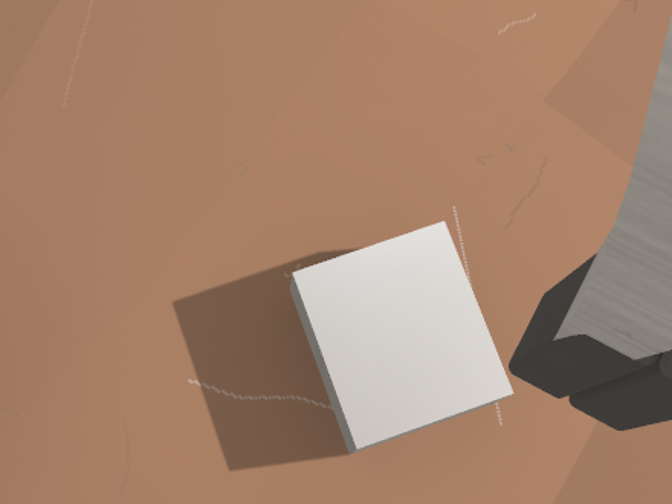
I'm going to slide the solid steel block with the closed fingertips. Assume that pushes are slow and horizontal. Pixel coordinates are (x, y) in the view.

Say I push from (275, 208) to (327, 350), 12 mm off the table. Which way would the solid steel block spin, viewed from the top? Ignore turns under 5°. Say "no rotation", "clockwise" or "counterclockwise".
counterclockwise
